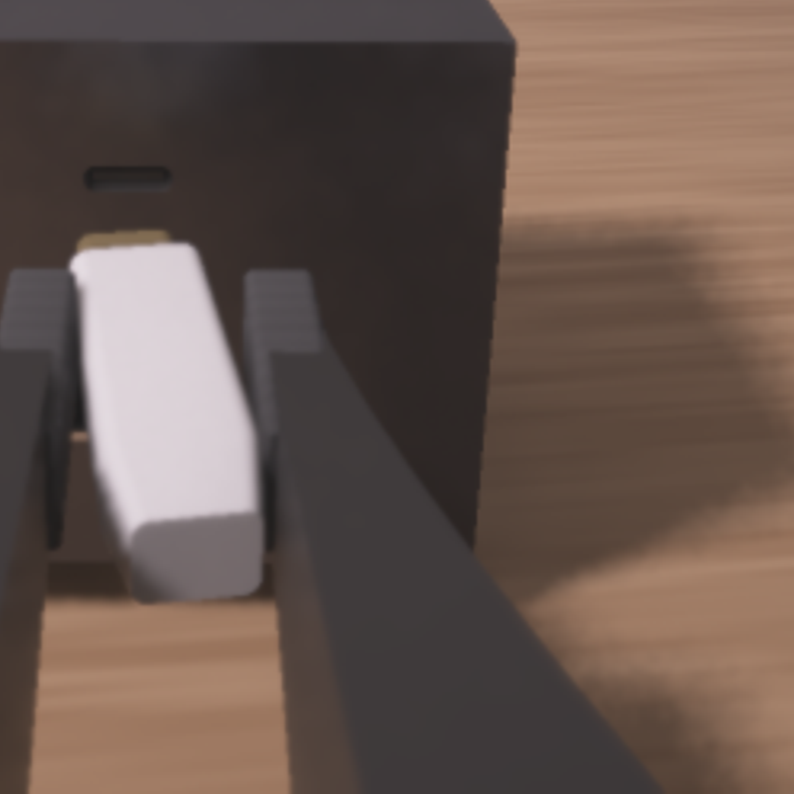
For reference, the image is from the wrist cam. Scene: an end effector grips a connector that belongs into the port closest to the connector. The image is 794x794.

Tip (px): [124, 243]
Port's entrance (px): [127, 179]
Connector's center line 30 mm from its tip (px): [179, 482]
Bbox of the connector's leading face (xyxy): [77, 228, 171, 258]
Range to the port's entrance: 12.8 cm
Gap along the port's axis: 11.4 mm
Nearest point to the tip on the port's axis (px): [124, 242]
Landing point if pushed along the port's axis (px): [127, 180]
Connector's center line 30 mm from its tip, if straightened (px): [111, 488]
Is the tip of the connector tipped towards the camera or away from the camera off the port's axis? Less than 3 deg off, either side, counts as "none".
none
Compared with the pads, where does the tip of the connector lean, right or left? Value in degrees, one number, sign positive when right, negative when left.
-8
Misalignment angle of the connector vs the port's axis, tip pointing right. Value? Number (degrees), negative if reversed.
-8
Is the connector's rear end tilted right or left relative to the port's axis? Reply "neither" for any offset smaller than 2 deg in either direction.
Right
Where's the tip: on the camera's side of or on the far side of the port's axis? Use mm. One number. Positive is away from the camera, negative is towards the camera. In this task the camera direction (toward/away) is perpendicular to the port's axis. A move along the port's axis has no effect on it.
0.1
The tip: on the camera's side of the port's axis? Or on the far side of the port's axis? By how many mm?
Far side, 0.1 mm
